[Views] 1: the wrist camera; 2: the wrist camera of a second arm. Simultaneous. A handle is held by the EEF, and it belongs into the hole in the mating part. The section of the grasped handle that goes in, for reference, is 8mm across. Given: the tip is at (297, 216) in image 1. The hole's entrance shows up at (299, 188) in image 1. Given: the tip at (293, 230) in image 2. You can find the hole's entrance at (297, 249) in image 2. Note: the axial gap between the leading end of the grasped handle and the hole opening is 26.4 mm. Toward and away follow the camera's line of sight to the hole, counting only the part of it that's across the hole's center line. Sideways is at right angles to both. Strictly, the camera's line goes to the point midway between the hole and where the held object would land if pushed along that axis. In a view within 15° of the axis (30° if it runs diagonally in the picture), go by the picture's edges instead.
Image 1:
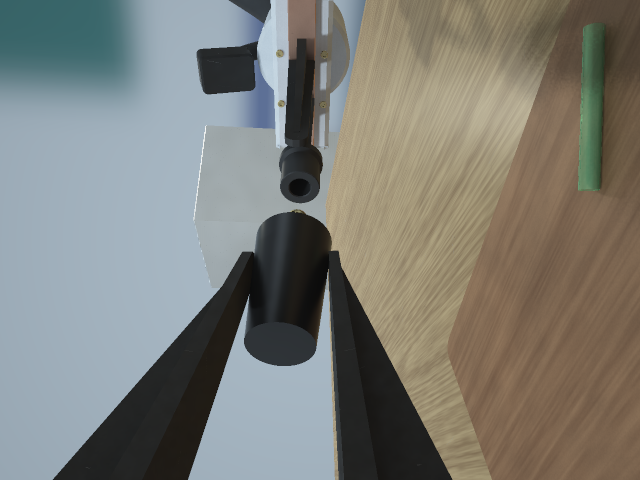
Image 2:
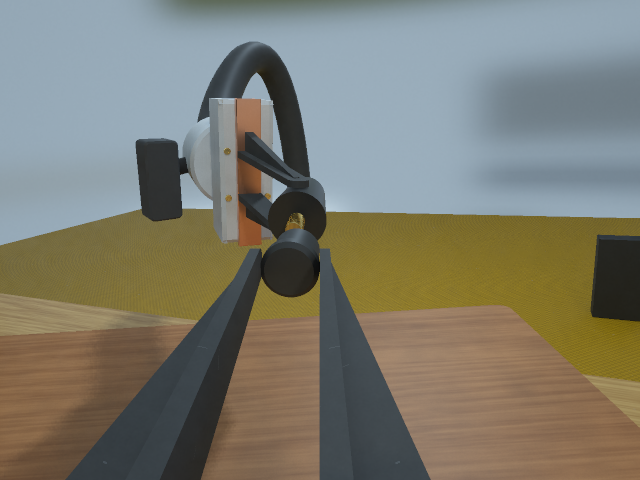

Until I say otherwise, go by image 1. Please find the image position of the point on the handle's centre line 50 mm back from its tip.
(284, 314)
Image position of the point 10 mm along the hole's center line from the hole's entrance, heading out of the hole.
(299, 201)
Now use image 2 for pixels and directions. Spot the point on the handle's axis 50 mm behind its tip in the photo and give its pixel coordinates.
(304, 201)
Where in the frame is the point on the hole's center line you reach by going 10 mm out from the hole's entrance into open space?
(300, 242)
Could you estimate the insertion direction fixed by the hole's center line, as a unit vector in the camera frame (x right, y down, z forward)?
[-0.08, 0.29, -0.95]
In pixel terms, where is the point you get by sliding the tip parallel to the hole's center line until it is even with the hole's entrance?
(284, 249)
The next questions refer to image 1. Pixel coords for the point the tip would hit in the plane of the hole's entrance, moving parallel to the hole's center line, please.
(299, 178)
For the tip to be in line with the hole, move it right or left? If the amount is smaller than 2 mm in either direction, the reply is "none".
none
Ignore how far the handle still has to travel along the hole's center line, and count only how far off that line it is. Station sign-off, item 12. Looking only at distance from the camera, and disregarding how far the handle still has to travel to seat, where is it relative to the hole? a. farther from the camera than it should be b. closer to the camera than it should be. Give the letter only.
b
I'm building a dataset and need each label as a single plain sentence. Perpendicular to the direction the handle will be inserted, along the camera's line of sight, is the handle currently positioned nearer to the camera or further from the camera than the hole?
It is positioned nearer to the camera.
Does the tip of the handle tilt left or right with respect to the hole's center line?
right
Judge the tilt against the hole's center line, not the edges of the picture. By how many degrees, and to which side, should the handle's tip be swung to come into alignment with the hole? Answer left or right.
3 degrees, left
